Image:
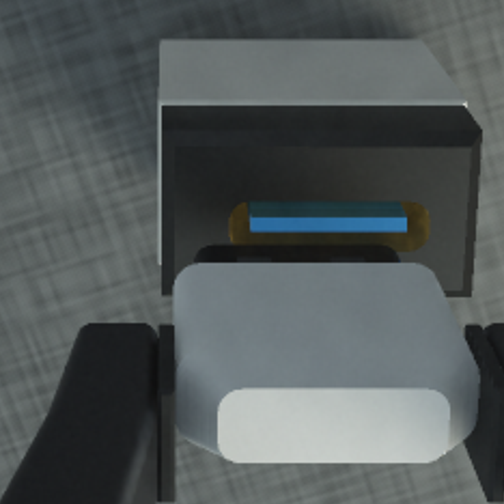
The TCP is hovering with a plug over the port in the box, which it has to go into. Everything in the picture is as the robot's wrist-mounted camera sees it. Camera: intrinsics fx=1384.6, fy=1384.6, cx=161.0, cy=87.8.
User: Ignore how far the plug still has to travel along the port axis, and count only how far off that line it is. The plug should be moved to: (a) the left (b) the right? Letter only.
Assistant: b
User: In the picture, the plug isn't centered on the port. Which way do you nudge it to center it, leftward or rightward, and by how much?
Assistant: Rightward, 5.7 mm
